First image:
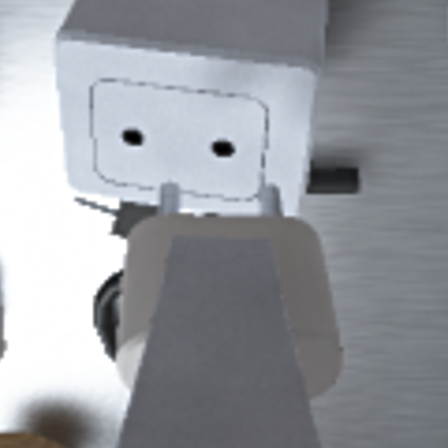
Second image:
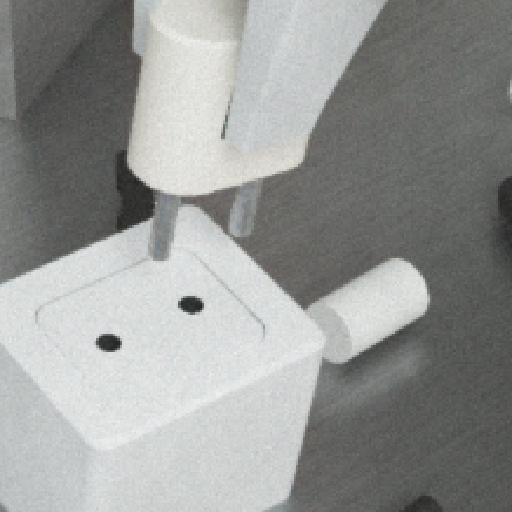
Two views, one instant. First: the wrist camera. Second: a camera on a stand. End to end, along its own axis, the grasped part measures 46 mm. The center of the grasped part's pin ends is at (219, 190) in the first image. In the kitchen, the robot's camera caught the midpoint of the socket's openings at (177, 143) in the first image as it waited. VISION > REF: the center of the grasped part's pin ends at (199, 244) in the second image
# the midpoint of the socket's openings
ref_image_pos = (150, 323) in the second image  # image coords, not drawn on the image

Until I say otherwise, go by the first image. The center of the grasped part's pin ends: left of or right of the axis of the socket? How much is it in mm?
Right, 10.3 mm

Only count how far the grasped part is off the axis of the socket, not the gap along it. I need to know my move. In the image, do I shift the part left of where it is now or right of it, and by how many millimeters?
Left of it, 10.3 mm

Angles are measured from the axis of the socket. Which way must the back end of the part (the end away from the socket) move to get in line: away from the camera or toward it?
Away from the camera

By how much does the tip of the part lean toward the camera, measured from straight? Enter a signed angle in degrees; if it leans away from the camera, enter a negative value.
-8°

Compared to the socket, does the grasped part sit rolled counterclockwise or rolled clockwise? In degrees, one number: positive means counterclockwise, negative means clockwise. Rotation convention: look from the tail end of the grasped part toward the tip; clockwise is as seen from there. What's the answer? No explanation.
0

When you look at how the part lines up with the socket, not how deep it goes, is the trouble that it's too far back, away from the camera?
No

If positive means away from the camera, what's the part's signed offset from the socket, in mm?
-2.9 mm

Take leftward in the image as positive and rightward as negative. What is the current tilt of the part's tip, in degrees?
8°

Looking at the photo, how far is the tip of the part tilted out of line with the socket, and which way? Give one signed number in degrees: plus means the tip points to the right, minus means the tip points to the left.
-8°

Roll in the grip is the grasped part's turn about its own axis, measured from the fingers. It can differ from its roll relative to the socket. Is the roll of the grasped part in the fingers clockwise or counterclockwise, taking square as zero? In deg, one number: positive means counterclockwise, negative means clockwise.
-1

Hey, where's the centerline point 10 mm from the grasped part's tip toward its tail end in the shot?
(221, 223)

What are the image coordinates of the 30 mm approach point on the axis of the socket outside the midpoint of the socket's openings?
(150, 249)

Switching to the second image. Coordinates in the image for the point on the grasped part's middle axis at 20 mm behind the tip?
(218, 148)

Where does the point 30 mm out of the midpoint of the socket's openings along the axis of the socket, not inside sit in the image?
(165, 203)

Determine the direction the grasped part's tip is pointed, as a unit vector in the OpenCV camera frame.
[-0.10, 0.74, 0.67]

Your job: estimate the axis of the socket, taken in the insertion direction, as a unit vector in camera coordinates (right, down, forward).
[-0.03, 0.60, 0.80]

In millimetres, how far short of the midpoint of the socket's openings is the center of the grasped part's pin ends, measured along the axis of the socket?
13.8 mm

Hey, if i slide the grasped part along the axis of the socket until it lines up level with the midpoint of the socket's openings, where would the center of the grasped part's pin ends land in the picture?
(191, 297)

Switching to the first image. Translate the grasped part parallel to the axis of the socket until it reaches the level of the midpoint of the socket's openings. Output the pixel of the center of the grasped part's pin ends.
(228, 144)

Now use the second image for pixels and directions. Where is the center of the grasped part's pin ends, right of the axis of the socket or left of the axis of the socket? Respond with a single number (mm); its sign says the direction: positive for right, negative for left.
6.9

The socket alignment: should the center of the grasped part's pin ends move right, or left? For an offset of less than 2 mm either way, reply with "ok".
Left
